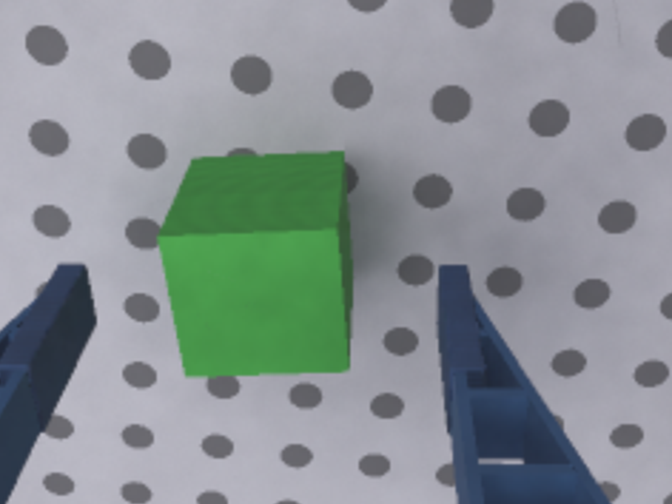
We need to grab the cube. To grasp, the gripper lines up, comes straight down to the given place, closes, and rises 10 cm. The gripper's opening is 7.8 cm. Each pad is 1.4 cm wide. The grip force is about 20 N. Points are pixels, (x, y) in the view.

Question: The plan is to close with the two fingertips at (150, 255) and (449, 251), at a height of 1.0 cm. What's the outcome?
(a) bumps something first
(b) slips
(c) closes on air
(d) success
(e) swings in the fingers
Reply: d
